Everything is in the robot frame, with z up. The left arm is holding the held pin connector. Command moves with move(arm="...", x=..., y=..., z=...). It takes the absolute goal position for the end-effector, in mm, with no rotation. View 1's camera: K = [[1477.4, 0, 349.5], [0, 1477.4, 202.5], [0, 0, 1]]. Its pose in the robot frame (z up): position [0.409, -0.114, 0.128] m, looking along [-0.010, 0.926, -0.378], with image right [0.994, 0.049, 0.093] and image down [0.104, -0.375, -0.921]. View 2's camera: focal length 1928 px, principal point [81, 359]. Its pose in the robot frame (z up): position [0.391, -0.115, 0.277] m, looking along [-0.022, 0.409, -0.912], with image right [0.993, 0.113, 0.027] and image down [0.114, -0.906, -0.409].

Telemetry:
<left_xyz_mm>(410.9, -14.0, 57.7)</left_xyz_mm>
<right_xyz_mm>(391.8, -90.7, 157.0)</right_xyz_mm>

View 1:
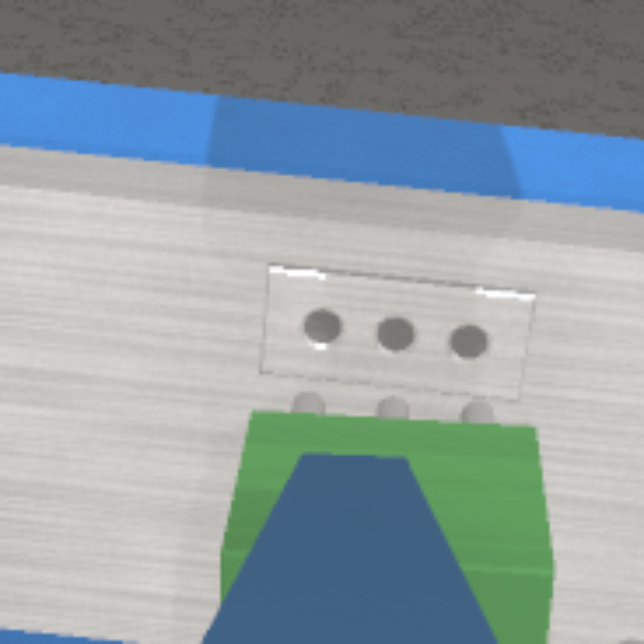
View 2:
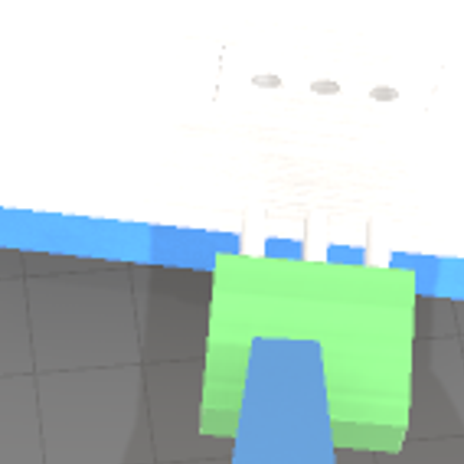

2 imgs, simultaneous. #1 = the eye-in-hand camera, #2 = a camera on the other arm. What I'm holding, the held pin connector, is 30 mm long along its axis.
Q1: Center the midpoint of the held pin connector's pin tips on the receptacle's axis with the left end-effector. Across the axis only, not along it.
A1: move(arm="left", x=411.0, y=-14.0, z=54.7)
